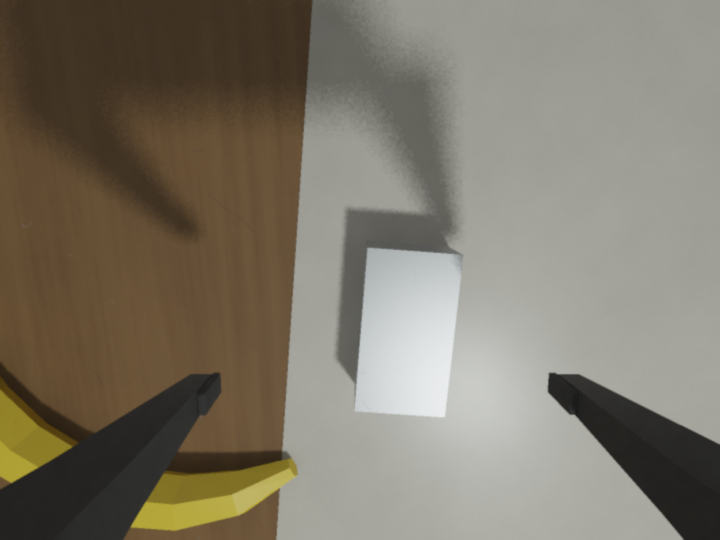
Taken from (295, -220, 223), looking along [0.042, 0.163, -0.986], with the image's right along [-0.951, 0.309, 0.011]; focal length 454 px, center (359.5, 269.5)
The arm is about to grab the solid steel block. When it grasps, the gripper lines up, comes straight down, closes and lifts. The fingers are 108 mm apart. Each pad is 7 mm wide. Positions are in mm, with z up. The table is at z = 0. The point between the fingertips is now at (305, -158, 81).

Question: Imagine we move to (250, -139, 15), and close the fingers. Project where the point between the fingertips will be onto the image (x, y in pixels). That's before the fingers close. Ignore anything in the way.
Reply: (498, 325)

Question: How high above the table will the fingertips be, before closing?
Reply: 15 mm

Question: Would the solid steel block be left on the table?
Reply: Yes
